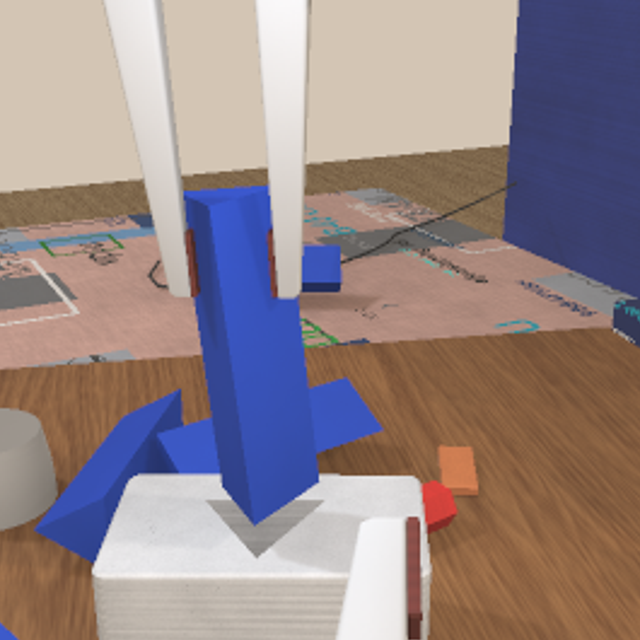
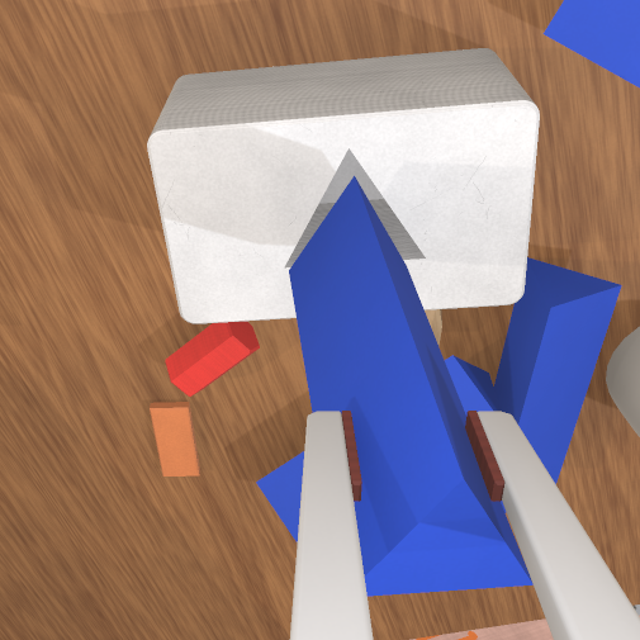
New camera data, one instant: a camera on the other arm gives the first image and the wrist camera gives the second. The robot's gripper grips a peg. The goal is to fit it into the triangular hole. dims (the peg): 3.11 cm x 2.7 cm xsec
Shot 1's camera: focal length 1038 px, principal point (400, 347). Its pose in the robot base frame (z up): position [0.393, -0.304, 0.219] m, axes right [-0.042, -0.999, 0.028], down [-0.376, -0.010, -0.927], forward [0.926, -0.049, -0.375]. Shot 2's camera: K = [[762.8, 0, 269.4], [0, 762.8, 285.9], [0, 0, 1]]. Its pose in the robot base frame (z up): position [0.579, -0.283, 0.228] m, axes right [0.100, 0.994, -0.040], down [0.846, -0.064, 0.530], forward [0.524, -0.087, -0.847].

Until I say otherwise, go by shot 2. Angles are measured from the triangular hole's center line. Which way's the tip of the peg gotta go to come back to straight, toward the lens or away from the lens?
Away
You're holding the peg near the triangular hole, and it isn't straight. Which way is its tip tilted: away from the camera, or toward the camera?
toward
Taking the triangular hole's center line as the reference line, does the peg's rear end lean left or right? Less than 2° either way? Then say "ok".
Right
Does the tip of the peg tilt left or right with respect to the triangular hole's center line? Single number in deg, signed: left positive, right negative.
6
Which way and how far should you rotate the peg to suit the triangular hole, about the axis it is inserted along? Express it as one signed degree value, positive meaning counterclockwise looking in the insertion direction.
+6°
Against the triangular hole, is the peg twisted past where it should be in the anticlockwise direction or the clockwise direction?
clockwise
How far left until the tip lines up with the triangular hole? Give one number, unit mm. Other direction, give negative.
-1.0
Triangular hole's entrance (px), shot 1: (262, 518)
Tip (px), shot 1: (265, 497)
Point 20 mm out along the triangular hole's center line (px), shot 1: (261, 461)
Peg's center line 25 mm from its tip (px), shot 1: (255, 422)
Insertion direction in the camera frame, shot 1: [-0.03, 0.93, 0.38]
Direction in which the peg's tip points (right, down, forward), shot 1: [0.08, 0.94, 0.32]
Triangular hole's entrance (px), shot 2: (352, 226)
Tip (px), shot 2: (349, 238)
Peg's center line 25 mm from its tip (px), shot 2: (367, 296)
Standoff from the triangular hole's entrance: 7.8 mm
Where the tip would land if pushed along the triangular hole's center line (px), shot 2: (348, 224)
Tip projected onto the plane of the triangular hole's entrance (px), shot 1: (266, 519)
